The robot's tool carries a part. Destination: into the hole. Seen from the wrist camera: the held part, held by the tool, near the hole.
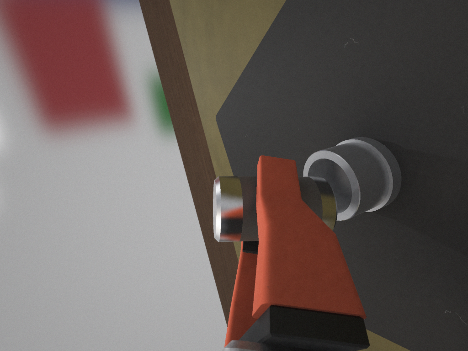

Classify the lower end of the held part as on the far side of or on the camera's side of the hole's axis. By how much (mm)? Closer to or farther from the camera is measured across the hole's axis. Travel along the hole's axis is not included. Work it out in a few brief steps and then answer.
Leading end at [322, 207], hole at [327, 186]
Gap along the axis ≈ 16.4 mm
Pushed straight in, it lands at [342, 199]
Its miss has a component of 7.9 px towards the camera
Scale that way ≈ 1.13 px/mm
Offset = 7.9 / 1.13 = 7.0 mm
So: Camera's side, 7.0 mm
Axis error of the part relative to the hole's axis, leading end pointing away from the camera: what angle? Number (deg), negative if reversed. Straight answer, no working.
-9
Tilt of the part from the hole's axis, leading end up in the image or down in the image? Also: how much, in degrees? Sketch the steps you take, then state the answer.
Leading end at [322, 207]
50 mm back along its center line: [237, 208]
If it were straight, that would be at [247, 236]
The difference has a component of 30.3 px up in the image
At about 1.91 px/mm, that's 30.3 / 1.91 = 15.9 mm
Its rear end leans asin(15.9 / 50) = 19° that way, so its leading end points down in the image
So: Down, 19°
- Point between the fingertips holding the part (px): [265, 192]
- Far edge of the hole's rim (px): [311, 193]
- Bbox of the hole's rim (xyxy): [307, 158, 351, 213]
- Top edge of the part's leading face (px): [318, 181]
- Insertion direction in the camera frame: [0.89, -0.25, 0.37]
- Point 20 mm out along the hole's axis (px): [303, 194]
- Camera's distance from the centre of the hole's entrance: 16.5 cm
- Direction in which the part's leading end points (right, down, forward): [0.99, 0.01, 0.14]
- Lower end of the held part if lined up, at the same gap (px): [307, 193]
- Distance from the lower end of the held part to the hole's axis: 12.8 mm
